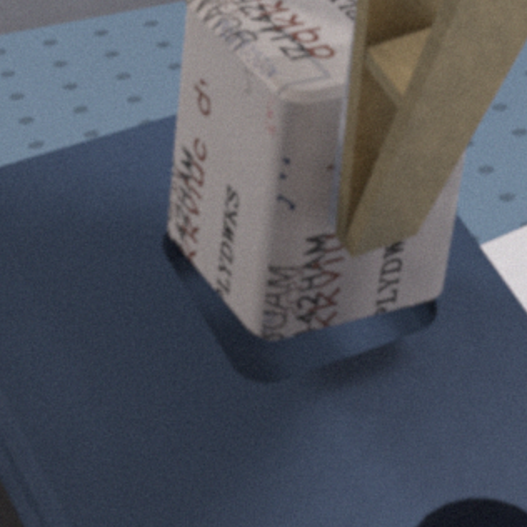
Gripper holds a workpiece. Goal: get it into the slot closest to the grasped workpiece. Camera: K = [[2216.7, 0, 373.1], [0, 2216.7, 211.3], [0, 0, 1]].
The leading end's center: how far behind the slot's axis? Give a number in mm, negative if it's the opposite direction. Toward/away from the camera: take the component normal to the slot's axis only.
-7
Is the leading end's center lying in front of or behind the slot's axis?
in front
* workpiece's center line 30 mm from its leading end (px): x=332, y=34
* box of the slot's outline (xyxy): [150, 168, 450, 392]
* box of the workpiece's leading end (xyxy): [168, 192, 439, 344]
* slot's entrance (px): x=299, y=275
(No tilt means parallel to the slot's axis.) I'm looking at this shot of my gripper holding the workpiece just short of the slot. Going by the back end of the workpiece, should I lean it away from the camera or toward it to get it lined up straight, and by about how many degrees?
Toward the camera, 13.7°
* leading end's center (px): x=303, y=264
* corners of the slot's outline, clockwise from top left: x=150, y=231, x=345, y=168, x=450, y=320, x=248, y=392
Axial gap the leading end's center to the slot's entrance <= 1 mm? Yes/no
no
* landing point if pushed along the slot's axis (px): x=296, y=321
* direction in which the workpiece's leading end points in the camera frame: [-0.12, 0.82, 0.55]
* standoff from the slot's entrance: 10 mm
